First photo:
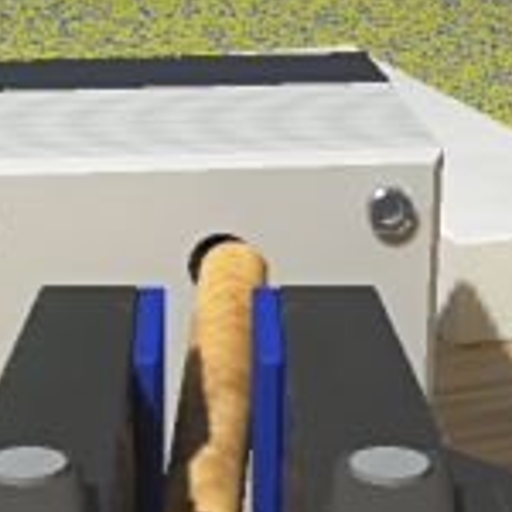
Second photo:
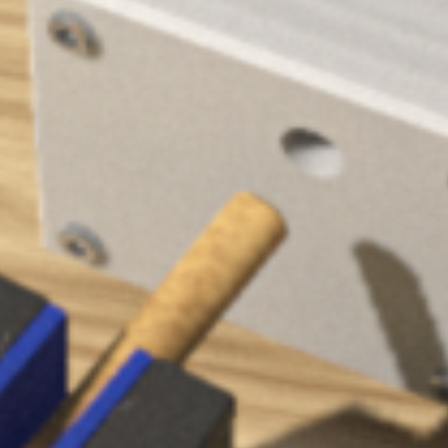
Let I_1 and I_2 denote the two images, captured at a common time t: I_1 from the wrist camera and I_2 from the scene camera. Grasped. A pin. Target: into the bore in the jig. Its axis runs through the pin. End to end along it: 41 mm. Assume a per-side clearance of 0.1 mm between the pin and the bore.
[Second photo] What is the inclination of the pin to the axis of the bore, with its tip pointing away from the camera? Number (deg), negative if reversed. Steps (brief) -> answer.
Tip at [264, 211]
10 mm back along its center line: [198, 291]
If it were straight, that would be at [215, 290]
The difference has a component of 12.8 px farther from the camera
At about 5.95 px/mm, that's 12.8 / 5.95 = 2.2 mm
Its rear end leans asin(2.2 / 10) = 13° that way, so its tip points closer to the camera
=> -13
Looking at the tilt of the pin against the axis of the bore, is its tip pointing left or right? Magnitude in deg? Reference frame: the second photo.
7° right
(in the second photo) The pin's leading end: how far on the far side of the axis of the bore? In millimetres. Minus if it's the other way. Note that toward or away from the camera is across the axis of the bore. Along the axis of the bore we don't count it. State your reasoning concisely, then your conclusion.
The second photo: tip at [264, 211], bore at [311, 152]
The first photo: tip at [234, 269], bore at [221, 265]
Let g be the gap along the axis, d the offset away from the second photo's camera, and s the offset to the right in the second photo
s ≈ -0.9 mm
In the second photo it looks 6.8 mm out along the axis: 0.82 g + 0.57 d = 6.8
In the first photo it looks 1.0 mm across the axis (right is positive): -0.6 d + 0.8 s = 1.0
Solving: g = 10.3 mm, d = -2.9 mm
=> -2.9
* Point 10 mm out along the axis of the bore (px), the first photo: [233, 299]
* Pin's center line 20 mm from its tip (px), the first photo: [219, 385]
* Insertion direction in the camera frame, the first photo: [-0.11, -0.36, 0.92]
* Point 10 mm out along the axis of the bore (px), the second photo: [265, 228]
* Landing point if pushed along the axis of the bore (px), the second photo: [313, 132]
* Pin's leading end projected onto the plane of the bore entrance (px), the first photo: [221, 234]
